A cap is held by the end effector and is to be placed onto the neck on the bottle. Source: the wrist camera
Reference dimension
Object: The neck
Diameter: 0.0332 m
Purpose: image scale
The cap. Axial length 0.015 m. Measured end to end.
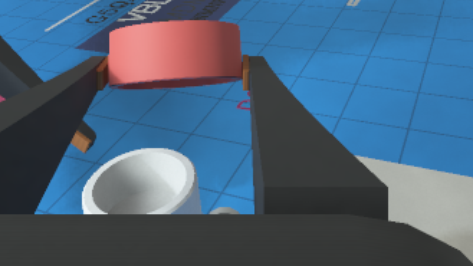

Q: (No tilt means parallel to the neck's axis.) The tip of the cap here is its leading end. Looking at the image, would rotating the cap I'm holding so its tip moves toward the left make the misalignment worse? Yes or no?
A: Yes

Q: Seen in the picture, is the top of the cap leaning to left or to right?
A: right

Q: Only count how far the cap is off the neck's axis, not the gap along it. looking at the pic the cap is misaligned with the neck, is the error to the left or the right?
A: to the right

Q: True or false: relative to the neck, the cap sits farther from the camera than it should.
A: True

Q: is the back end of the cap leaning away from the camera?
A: yes

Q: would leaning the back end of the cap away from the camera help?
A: no

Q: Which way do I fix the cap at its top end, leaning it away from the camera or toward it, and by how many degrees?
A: Toward the camera, 32°
